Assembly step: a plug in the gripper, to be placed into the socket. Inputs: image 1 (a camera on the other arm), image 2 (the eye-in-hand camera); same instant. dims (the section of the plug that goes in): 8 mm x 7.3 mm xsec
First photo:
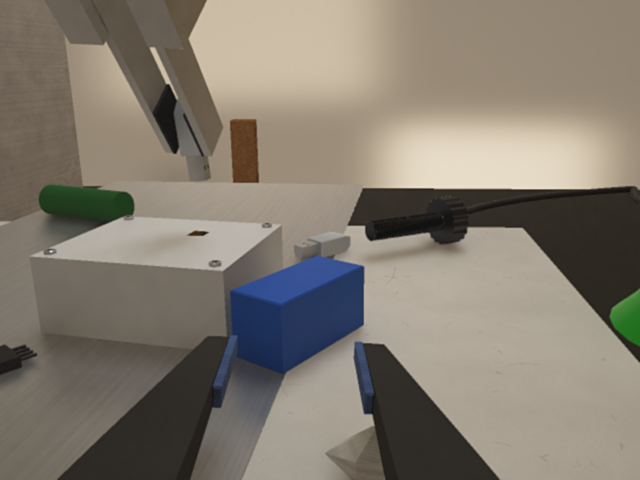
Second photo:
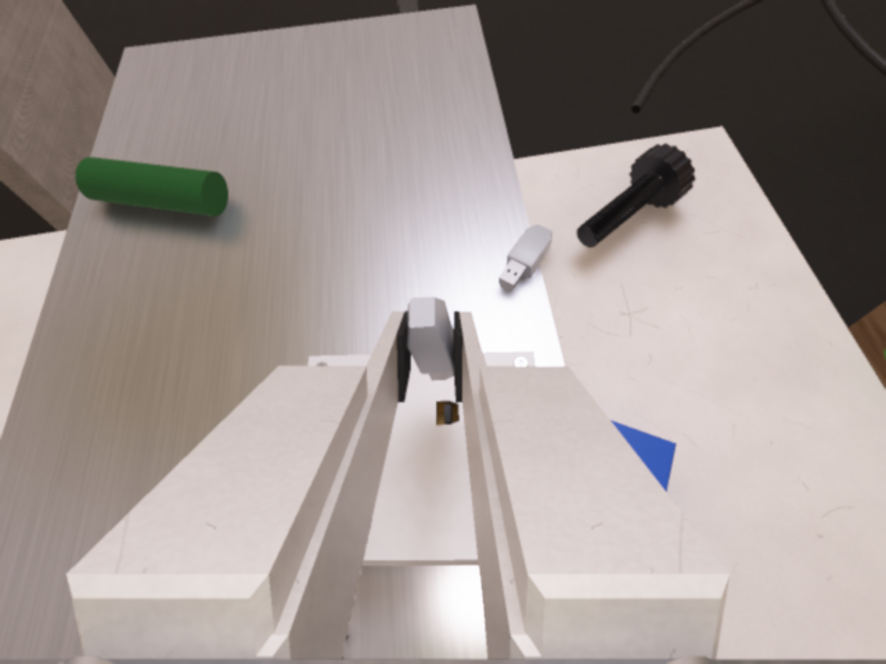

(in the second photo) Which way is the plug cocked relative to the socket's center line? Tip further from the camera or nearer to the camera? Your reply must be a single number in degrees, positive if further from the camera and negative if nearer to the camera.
0

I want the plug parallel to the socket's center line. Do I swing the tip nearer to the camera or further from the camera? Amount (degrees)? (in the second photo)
0°

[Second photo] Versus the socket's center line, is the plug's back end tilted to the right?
No

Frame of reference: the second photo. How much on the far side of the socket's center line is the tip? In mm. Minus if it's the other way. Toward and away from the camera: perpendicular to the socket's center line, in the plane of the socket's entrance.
6.5

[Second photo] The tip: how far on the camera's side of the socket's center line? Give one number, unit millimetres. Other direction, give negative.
-6.5

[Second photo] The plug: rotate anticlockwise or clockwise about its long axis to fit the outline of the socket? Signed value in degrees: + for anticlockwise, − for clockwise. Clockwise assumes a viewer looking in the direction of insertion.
0
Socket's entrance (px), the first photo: (198, 233)
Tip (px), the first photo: (201, 180)
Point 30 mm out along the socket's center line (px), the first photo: (193, 167)
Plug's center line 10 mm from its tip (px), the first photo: (197, 158)
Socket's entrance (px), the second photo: (447, 412)
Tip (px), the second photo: (443, 368)
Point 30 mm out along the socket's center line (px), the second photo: (442, 379)
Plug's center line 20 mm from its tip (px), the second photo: (433, 341)
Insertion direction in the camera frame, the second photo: [0.06, 0.47, 0.88]
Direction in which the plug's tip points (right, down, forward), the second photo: [0.14, 0.45, 0.88]
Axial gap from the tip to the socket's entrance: 23.3 mm
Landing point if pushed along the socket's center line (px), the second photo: (447, 394)
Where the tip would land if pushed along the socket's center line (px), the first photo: (204, 229)
